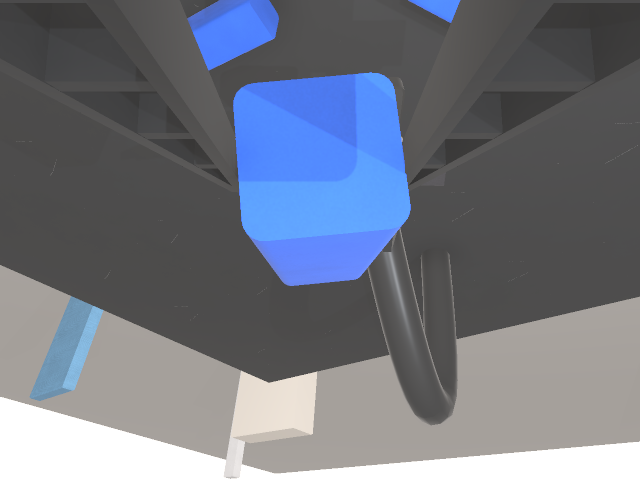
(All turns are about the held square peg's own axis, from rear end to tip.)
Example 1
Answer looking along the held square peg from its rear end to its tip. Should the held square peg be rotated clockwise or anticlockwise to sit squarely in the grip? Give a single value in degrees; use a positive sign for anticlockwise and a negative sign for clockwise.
-5.7
